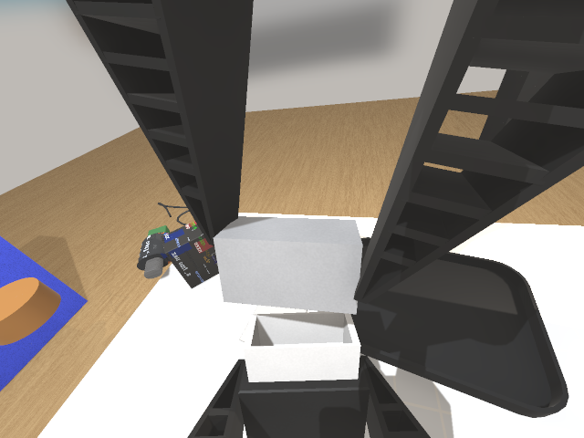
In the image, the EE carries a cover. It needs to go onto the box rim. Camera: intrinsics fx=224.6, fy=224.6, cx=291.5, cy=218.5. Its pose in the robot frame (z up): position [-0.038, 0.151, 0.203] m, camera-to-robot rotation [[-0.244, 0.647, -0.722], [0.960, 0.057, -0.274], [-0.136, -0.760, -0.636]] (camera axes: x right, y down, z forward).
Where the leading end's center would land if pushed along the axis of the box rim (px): (293, 319)
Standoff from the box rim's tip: 15.0 mm
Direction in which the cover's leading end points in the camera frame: [0.03, 0.94, 0.35]
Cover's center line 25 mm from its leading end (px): (289, 228)

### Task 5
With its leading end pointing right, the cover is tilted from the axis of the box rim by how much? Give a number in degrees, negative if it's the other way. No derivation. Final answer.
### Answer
-1

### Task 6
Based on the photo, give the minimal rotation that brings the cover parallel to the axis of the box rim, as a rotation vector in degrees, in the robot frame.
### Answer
[1, 1, 0]

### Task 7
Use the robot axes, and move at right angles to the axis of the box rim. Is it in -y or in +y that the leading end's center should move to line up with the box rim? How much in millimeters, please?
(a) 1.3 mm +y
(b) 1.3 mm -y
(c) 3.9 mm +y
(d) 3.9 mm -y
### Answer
c
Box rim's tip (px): (300, 328)

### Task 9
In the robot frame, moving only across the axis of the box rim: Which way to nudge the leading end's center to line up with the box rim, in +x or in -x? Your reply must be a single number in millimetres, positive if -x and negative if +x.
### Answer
-3.2
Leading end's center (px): (291, 289)

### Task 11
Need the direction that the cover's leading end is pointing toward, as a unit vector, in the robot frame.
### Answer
[0.35, -0.01, -0.94]

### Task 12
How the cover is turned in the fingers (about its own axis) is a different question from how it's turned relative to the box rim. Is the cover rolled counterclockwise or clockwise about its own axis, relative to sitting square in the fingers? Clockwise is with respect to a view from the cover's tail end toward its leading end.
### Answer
Counterclockwise
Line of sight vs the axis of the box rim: 43 degrees

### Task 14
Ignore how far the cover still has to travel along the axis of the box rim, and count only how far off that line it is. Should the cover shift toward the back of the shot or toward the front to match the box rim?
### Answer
Toward the front

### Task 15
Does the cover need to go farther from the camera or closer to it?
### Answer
Closer to the camera, by 4.4 mm.

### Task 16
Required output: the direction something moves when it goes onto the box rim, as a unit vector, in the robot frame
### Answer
[0.33, 0.00, -0.94]
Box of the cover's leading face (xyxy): [223, 270, 356, 315]

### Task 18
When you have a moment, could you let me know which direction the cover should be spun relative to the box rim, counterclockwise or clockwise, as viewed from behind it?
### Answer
Counterclockwise

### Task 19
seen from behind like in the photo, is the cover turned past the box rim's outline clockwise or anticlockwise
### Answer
clockwise
